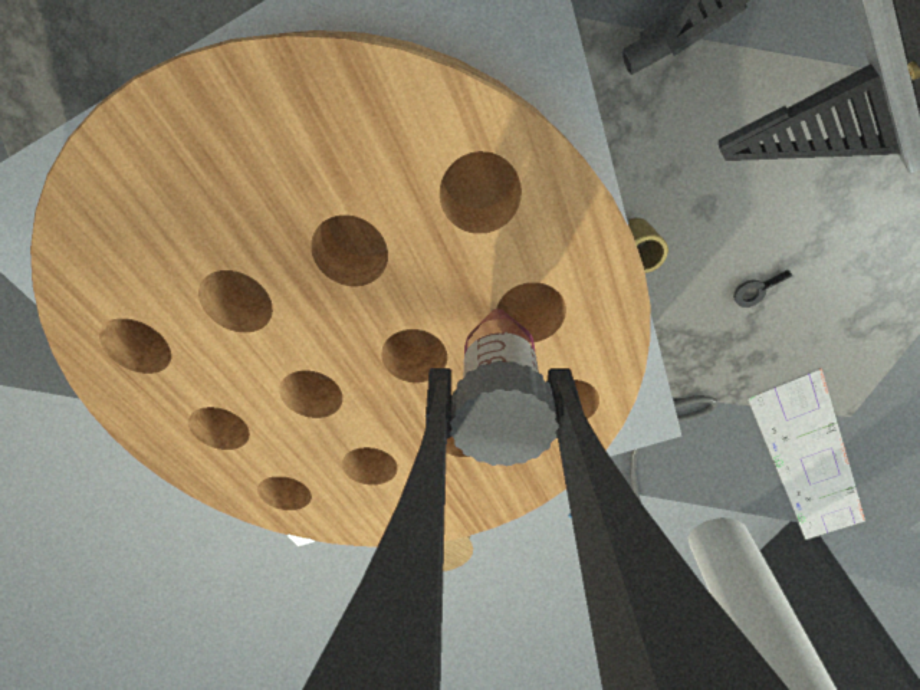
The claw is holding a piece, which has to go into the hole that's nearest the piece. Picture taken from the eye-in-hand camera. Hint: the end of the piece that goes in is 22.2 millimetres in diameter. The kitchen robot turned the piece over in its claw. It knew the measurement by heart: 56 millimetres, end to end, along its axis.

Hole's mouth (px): (530, 313)
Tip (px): (497, 315)
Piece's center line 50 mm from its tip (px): (503, 414)
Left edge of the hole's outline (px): (495, 320)
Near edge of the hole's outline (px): (525, 283)
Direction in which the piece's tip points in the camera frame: [0.03, -0.58, 0.81]
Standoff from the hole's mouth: 0.3 mm
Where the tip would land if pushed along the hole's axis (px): (497, 315)
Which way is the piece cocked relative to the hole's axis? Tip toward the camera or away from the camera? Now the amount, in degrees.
Toward, 1°
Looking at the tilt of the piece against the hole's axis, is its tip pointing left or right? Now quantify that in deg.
Right, 2°
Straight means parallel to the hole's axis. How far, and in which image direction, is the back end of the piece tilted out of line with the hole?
2° to the left
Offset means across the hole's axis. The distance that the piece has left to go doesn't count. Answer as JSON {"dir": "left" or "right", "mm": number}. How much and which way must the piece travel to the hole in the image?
{"dir": "right", "mm": 11.5}
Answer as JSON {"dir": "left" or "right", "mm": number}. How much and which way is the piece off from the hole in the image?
{"dir": "left", "mm": 11.5}
